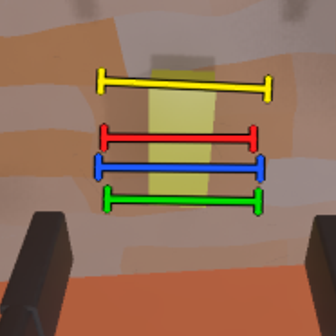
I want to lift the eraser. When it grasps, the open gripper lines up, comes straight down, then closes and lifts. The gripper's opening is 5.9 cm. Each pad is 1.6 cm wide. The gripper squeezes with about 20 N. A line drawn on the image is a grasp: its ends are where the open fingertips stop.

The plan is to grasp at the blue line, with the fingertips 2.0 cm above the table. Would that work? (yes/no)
no
